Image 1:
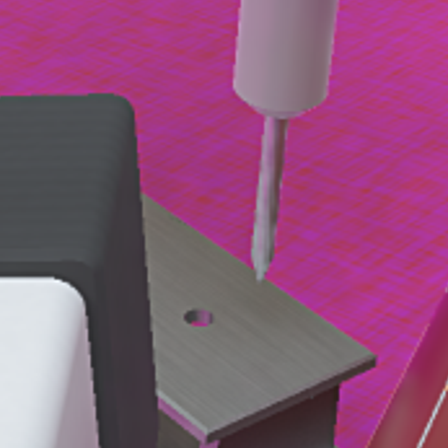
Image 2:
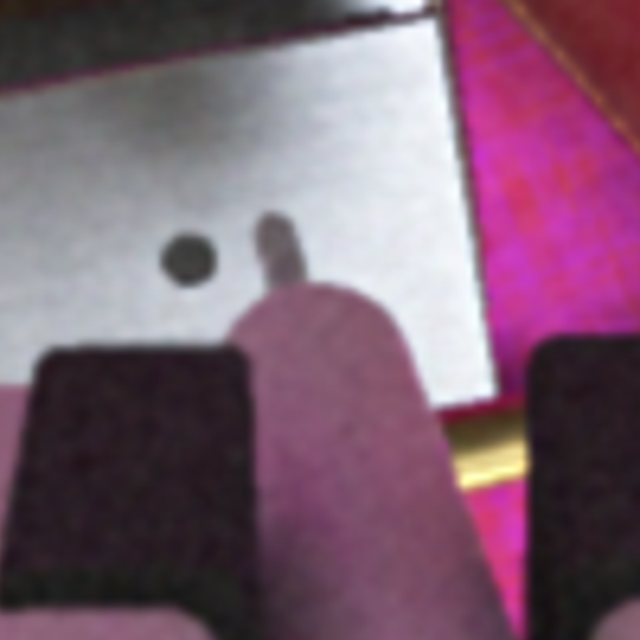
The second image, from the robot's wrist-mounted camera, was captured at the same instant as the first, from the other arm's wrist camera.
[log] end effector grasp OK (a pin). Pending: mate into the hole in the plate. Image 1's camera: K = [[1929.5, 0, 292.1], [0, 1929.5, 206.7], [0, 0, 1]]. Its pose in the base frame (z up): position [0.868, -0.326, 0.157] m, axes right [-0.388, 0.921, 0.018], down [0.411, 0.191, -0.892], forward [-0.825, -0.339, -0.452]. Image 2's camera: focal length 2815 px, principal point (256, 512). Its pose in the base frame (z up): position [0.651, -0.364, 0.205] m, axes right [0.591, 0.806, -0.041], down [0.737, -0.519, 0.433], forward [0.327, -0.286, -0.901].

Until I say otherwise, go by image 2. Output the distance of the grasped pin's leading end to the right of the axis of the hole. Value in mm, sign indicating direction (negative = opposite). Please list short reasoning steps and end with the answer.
Leading end at (268, 212), hole at (189, 260)
Gap along the axis ≈ 6.1 mm
Pushed straight in, it lands at (263, 179)
Its miss has a component of 82.1 px to the right
Scale that way ≈ 16.55 px/mm
Offset = 82.1 / 16.55 = 5.0 mm
So: 5.0
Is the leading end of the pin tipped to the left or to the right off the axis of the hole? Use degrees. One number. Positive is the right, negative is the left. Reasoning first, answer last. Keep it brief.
Leading end at (268, 212)
50 mm back along its center line: (374, 594)
If it were straight, that would be at (324, 596)
The difference has a component of 49.9 px to the right
At about 23.81 px/mm, that's 49.9 / 23.81 = 2.1 mm
Its rear end leans asin(2.1 / 50) = 2° that way, so its leading end points to the left
So: -2
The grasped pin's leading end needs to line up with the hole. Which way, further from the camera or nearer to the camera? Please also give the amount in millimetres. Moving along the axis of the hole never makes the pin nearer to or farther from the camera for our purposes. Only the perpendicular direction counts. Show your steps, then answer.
Image 2: leading end at (268, 212), hole at (189, 260)
Image 1: leading end at (259, 283), hole at (199, 317)
Let g be the gap along the axis, d the offset away from image 2's camera, and s the offset to the right in image 2
s ≈ 5.0 mm
In image 2 it looks -2.5 mm out along the axis: 0.34 g + 0.94 d - 0.04 s = -2.5
In image 1 it looks 4.3 mm out along the axis: 0.83 g - 0.32 d - 0.45 s = 4.3
Solving: g = 6.1 mm, d = -4.7 mm
So: 4.7 mm further
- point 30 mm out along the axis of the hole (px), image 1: (212, 86)
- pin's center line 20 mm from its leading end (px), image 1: (275, 131)
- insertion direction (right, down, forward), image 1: [-0.07, 0.86, 0.51]
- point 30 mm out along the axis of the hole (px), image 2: (202, 458)
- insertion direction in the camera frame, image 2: [-0.04, -0.42, 0.91]
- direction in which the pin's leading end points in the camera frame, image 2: [-0.08, -0.42, 0.90]
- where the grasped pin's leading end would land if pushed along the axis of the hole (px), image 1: (256, 327)
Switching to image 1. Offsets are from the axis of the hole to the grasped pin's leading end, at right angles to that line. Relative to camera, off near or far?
Near
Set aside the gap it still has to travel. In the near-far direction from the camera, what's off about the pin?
It's too near the camera.
